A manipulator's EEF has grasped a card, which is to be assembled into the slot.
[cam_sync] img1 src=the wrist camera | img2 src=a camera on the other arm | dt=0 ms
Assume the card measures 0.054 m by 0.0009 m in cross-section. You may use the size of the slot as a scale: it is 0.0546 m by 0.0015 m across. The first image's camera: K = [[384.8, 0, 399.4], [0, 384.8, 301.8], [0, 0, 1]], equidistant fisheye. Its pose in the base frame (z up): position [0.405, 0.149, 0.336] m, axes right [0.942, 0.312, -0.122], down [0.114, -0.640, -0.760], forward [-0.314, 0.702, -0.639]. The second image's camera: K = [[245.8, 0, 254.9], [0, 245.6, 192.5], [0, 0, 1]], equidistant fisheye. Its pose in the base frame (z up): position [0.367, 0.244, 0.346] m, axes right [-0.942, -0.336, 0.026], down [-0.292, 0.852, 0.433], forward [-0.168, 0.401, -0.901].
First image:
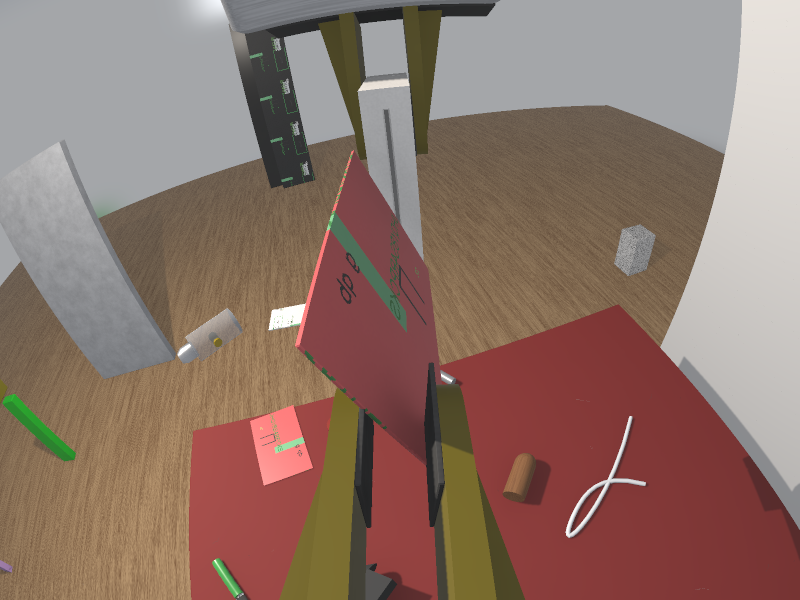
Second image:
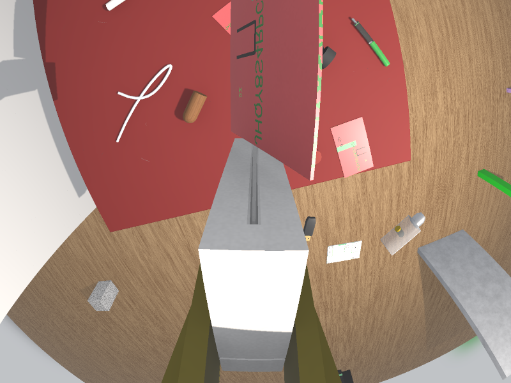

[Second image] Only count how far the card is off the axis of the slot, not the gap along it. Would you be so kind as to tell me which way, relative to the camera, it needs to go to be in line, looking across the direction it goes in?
Toward the camera

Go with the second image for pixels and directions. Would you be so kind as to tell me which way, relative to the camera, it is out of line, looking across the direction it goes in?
Away from the camera

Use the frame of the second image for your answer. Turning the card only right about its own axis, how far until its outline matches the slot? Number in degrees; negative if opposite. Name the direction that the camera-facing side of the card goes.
-23

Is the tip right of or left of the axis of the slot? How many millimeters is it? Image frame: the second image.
Right, 1.3 mm

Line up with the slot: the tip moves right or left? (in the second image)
Left

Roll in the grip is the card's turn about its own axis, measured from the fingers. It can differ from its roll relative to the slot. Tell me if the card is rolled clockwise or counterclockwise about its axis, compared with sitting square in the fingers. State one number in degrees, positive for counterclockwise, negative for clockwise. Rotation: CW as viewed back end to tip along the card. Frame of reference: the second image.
28
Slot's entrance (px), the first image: (394,186)
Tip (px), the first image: (393,214)
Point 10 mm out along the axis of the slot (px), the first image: (394,198)
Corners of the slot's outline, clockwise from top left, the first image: (384,113), (388,112), (403,250), (399,250)
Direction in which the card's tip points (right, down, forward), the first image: [-0.01, -0.64, 0.77]
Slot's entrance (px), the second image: (254,167)
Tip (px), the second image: (259,148)
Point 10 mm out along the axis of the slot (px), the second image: (255,131)
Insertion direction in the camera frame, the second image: [-0.01, 0.90, 0.44]
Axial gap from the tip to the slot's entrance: 2.9 mm
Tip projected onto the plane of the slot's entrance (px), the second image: (259,157)
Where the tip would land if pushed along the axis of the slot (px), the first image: (393,210)
